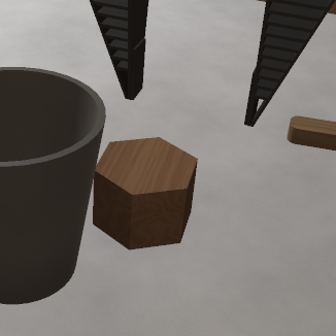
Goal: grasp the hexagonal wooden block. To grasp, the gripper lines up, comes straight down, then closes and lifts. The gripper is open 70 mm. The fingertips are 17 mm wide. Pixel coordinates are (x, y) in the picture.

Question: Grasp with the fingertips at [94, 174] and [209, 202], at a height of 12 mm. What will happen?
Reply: It's held firmly, and lifts cleanly.
